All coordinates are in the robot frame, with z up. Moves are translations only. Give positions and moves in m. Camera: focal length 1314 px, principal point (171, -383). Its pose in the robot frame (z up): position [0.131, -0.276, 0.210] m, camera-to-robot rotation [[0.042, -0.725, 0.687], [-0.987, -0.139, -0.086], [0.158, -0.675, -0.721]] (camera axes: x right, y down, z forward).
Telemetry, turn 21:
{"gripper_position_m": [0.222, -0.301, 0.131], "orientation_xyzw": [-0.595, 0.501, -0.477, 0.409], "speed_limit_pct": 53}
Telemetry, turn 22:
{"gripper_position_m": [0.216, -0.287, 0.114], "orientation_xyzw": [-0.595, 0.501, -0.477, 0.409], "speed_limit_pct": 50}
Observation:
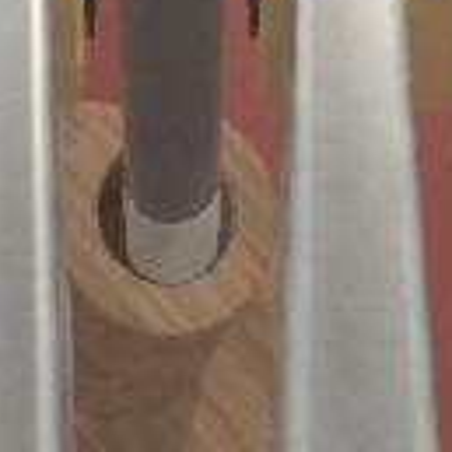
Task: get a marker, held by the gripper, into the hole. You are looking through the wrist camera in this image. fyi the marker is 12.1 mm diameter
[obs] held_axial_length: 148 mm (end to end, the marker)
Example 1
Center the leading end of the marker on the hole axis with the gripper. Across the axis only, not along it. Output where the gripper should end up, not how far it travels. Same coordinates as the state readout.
[0.223, -0.287, 0.114]
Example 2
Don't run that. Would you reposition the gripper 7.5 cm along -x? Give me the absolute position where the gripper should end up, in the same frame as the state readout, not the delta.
[0.141, -0.287, 0.114]
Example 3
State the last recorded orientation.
[-0.595, 0.501, -0.477, 0.409]
